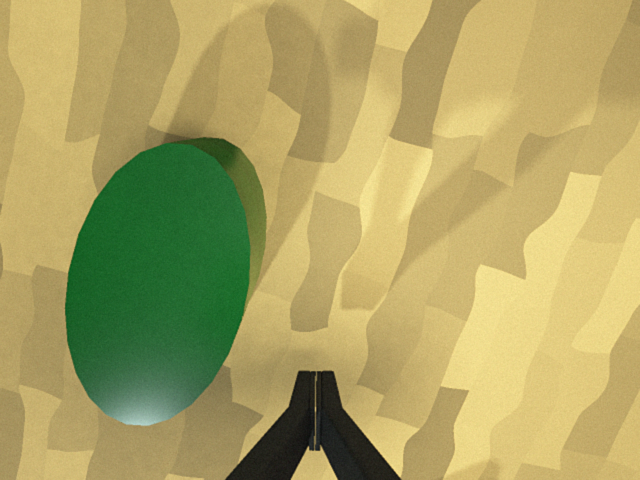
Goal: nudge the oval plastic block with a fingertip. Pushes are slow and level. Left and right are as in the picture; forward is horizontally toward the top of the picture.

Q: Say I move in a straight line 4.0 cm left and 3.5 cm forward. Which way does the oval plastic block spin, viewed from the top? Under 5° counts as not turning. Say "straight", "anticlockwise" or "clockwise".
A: straight

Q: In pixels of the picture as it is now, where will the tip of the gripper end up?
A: [191, 296]

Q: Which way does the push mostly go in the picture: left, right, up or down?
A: left

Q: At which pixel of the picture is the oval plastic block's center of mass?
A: [177, 273]
